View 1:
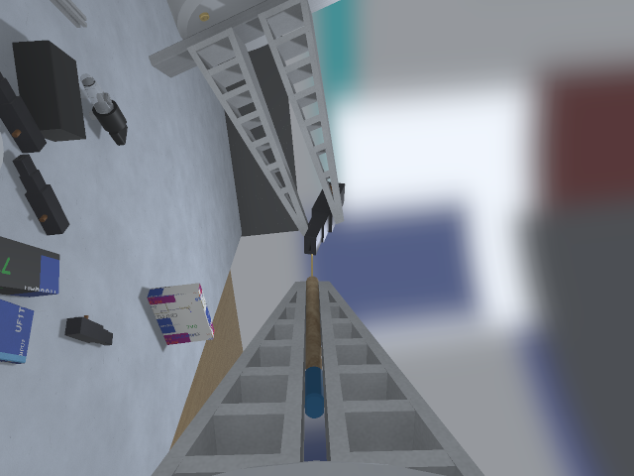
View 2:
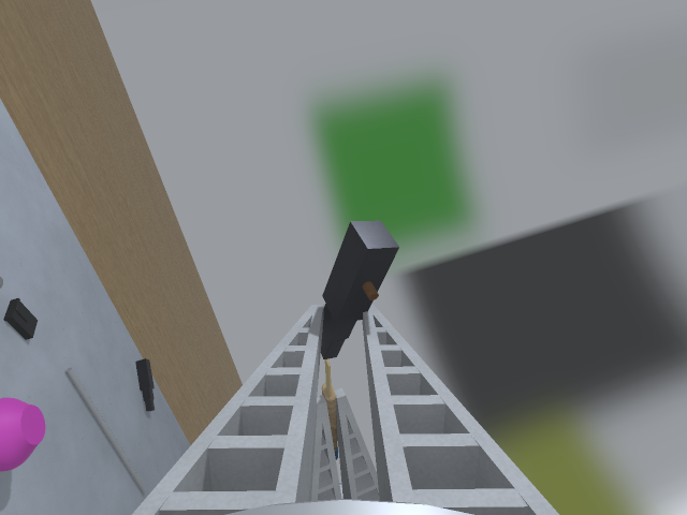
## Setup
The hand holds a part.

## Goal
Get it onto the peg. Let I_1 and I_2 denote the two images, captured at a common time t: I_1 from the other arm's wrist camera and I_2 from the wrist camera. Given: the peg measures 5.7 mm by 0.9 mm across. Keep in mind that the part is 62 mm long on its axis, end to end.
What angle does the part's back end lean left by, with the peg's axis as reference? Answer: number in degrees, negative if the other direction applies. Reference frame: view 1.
-15.5
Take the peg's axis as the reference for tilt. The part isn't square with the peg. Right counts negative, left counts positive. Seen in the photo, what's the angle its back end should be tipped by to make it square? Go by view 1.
15.5°
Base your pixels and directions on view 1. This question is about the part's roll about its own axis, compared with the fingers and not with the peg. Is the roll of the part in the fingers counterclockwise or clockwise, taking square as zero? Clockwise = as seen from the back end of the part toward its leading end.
Counterclockwise
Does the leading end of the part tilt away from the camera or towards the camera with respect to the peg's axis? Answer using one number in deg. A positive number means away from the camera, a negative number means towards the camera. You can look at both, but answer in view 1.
6.7
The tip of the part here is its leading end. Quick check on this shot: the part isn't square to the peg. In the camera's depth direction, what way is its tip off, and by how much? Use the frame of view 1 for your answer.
Away from the camera, 6.7°
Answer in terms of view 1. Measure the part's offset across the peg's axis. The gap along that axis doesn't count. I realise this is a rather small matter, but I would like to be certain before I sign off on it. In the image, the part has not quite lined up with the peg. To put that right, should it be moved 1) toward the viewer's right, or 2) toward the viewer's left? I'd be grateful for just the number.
1
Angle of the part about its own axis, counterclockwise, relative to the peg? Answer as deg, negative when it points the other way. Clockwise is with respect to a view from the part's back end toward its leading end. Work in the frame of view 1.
2.2
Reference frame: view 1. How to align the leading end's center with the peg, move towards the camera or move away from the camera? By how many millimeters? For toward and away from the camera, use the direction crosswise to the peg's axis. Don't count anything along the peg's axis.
1.0 mm away
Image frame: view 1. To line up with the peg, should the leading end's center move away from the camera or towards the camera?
Away
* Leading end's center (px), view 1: (309, 246)
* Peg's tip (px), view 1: (311, 258)
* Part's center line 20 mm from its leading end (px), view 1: (319, 225)
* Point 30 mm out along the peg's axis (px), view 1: (311, 231)
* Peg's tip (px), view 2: (327, 361)
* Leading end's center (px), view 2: (325, 347)
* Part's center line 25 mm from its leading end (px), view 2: (342, 308)
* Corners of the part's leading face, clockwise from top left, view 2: (314, 338), (327, 336), (337, 357), (323, 360)
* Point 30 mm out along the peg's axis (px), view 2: (325, 314)
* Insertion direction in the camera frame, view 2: [0.00, 0.77, 0.64]
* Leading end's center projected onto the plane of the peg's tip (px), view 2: (326, 363)
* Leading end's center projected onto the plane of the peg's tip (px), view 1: (310, 256)
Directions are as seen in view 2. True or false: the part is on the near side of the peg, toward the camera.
True
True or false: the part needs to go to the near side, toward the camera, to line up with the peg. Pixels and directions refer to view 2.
False
